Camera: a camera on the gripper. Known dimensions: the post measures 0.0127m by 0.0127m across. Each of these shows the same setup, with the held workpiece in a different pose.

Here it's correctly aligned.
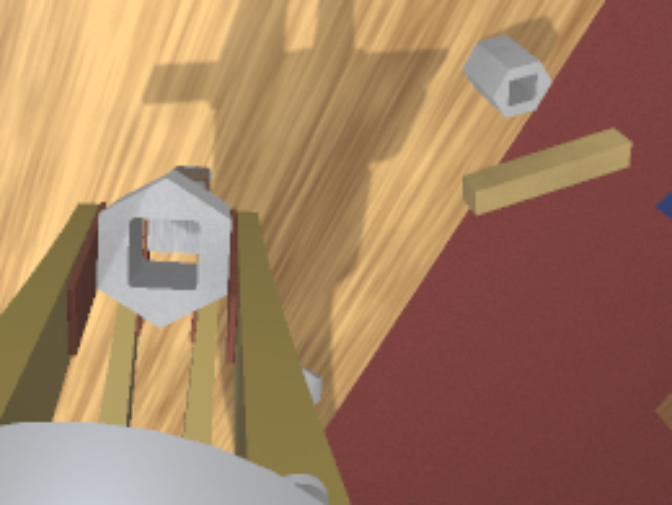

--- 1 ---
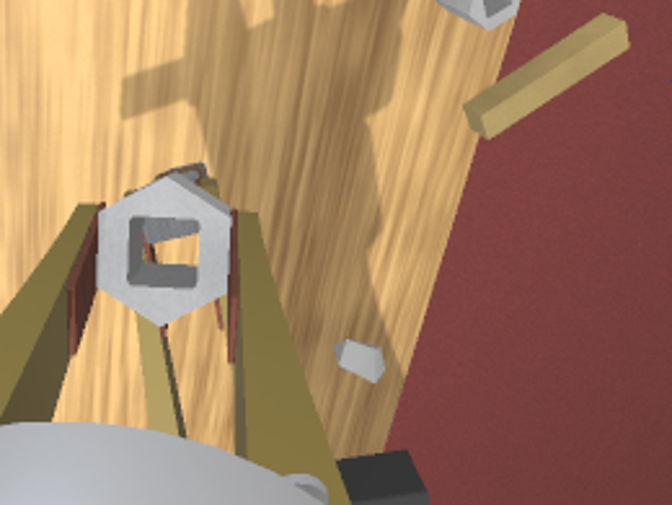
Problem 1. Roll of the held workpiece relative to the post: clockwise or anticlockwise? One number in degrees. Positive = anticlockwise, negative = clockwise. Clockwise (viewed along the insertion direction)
-16
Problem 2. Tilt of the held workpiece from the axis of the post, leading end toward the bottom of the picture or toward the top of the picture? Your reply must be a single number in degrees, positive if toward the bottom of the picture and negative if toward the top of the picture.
0
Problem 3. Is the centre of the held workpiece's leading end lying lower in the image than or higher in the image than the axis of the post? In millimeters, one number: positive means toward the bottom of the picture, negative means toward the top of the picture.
5
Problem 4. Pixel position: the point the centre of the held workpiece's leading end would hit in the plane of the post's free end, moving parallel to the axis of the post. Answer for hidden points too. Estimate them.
(173, 233)
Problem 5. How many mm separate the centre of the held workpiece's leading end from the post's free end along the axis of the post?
Hard to tell when looking along the axis: probably 0 to 15 mm. A look from the side would help.

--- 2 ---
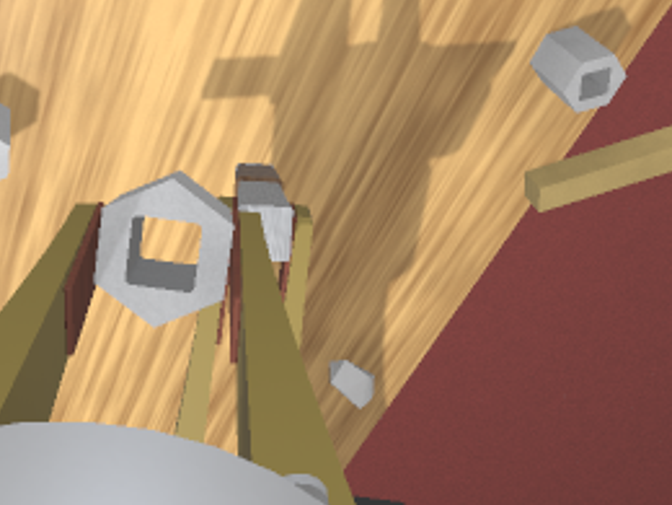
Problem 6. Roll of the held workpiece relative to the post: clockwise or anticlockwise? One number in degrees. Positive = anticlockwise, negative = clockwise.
-5
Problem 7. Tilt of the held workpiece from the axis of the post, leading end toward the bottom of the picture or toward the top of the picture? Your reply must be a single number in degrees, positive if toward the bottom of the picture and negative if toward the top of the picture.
1
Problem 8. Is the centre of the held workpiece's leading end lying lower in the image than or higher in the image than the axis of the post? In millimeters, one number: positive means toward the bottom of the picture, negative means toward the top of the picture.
-1
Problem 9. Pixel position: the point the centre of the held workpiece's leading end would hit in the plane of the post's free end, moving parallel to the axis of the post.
(174, 229)
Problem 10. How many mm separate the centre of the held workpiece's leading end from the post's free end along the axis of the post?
Hard to tell when looking along the axis: probably 0 to 19 mm. A look from the side would help.

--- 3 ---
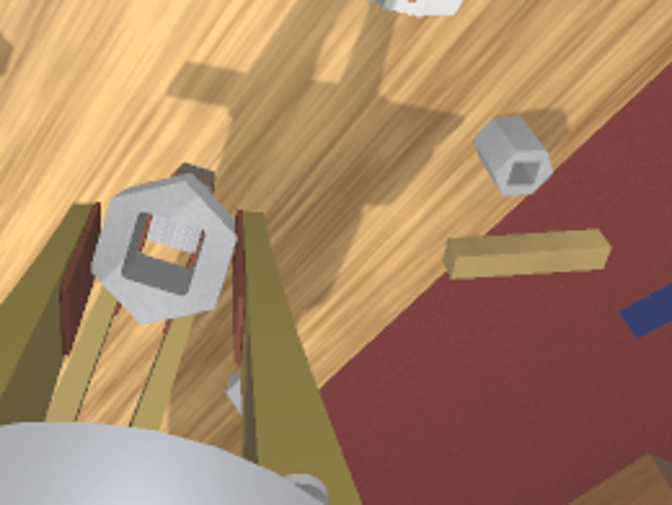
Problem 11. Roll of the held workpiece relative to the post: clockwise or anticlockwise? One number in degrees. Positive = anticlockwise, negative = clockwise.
0
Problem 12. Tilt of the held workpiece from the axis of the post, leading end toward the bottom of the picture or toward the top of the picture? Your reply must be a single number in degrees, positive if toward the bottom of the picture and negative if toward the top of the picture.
0
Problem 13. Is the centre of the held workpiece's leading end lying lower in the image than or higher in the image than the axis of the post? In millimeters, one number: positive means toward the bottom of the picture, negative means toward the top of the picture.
0
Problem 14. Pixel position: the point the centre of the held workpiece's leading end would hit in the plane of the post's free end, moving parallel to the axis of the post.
(177, 222)
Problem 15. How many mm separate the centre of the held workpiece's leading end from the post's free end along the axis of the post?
Hard to tell when looking along the axis: probably 14 to 35 mm. A look from the side would help.

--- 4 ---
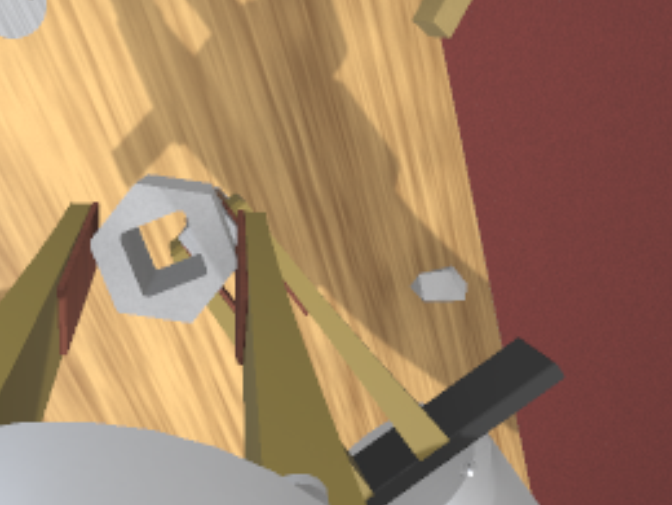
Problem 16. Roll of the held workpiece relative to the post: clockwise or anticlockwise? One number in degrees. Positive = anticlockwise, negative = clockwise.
-19
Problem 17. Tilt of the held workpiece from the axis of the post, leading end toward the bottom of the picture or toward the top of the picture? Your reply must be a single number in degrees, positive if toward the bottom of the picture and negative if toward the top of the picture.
-3
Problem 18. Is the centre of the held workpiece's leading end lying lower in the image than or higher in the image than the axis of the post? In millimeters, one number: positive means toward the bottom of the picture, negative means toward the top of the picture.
-3
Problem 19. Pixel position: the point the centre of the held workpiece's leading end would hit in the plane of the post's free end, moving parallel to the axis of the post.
(176, 227)
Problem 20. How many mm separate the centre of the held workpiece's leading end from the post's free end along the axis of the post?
Hard to tell when looking along the axis: probably 11 to 31 mm. A look from the side would help.

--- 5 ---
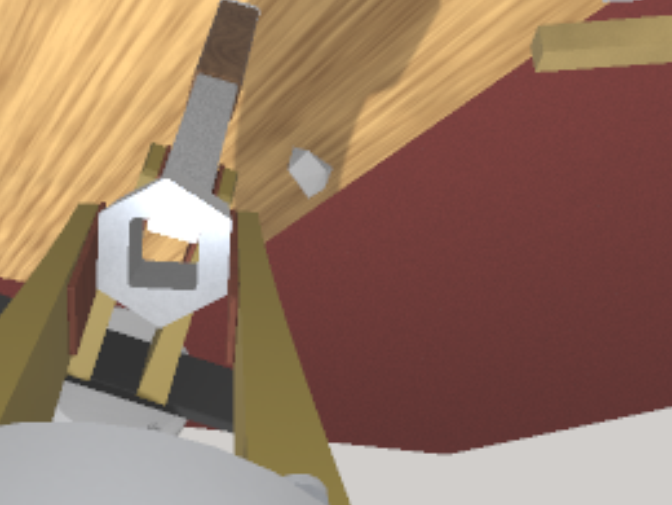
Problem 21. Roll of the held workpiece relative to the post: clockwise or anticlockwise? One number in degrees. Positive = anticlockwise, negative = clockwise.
13
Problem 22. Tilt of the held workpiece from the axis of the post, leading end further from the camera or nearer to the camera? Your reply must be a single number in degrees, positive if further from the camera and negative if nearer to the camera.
28
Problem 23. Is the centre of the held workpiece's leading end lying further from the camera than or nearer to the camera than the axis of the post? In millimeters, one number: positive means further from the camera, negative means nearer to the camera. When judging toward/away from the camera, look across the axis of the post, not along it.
-4
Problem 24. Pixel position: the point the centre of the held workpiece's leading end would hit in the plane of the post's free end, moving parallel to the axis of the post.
(181, 202)
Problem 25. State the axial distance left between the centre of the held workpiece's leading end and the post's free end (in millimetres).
13 mm

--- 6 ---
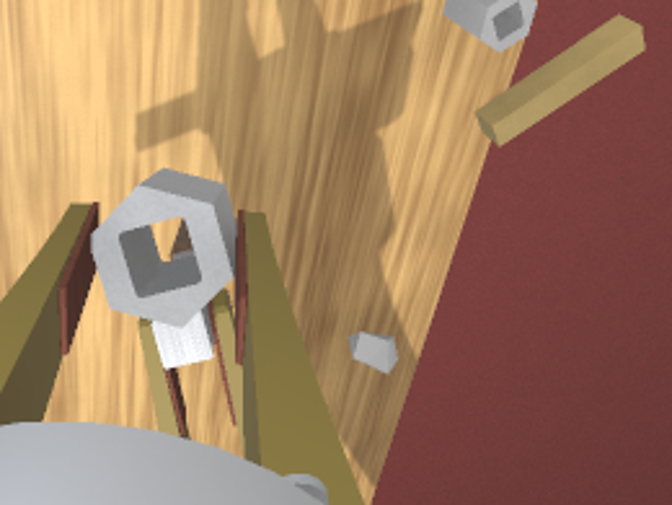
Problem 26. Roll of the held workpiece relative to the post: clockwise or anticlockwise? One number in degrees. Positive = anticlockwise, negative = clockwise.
2
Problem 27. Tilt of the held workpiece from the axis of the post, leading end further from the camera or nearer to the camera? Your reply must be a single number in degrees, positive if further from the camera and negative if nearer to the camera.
1
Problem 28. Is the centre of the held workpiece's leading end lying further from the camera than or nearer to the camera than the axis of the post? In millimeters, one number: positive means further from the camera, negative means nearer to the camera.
-29
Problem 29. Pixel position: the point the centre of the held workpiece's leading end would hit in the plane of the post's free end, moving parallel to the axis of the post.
(184, 219)
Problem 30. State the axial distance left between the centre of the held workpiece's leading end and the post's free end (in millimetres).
10 mm

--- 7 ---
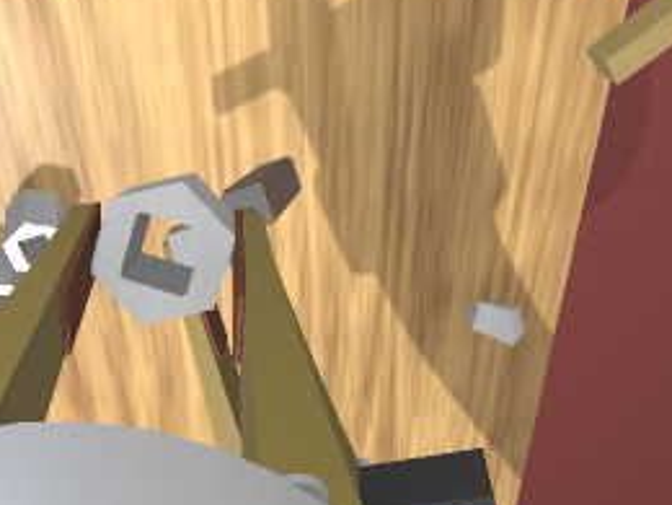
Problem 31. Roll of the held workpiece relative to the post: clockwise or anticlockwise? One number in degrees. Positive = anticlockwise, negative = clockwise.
-36
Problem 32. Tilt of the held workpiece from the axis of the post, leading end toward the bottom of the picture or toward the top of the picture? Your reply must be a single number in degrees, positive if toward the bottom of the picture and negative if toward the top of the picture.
4
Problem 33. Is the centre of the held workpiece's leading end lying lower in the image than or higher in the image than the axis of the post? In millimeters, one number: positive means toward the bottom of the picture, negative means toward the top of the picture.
-8
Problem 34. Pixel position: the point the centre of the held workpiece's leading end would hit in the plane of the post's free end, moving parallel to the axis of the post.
(192, 221)
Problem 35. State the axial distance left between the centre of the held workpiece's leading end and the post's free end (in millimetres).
14 mm
